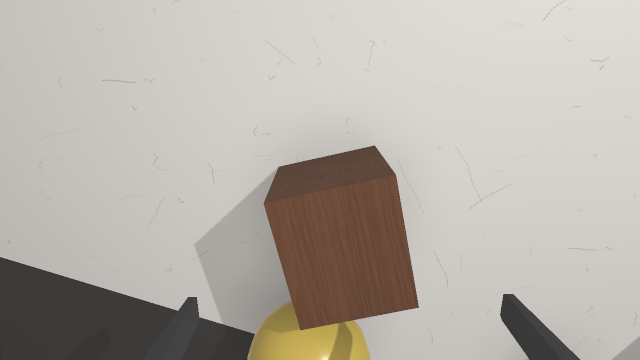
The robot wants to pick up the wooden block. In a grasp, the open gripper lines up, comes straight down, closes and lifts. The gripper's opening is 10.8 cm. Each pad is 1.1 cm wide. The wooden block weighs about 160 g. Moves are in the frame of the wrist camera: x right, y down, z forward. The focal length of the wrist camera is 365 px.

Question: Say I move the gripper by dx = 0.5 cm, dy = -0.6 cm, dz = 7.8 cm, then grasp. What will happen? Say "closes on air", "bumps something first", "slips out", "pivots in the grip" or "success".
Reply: success

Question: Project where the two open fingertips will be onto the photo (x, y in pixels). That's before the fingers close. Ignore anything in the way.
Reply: (251, 248) and (441, 246)

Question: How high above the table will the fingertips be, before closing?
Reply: 2.9 cm

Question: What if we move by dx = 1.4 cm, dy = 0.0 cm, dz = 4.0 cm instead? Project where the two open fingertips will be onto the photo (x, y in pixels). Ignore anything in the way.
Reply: (256, 277) and (487, 274)

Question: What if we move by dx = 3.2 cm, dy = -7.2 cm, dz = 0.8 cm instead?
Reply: (290, 108) and (575, 106)
